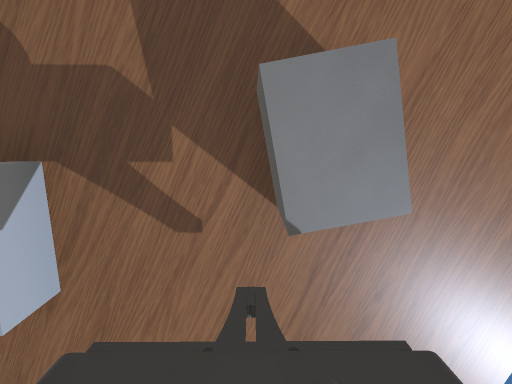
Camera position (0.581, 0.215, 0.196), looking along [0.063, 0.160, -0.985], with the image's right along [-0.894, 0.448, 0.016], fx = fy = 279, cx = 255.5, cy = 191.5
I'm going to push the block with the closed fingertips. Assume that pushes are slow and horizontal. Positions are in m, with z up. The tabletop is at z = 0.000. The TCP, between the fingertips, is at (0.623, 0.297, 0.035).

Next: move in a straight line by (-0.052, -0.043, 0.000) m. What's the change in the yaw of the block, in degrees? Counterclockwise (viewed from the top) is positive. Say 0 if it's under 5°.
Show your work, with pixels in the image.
The push goes from (251, 292) to (297, 195).
In the image, it goes mostly up.
The center of mass is at (322, 142).
The push's line passes through the center of mass.
Pushing up, through the center of mass, slides it with almost no turn.
Answer: 0
